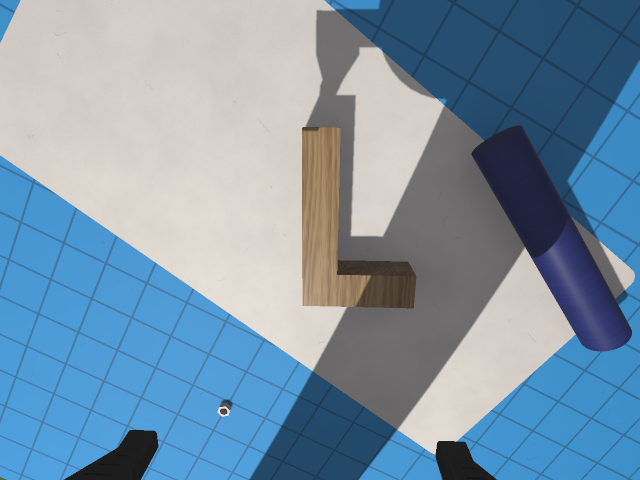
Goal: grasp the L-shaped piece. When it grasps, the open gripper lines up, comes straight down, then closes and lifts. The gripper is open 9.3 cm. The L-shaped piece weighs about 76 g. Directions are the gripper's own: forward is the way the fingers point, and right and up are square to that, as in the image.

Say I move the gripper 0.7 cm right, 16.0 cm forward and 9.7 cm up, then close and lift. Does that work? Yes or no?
Yes

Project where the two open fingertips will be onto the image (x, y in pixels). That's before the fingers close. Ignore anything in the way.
[257, 133] and [399, 135]

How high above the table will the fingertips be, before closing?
1.6 cm
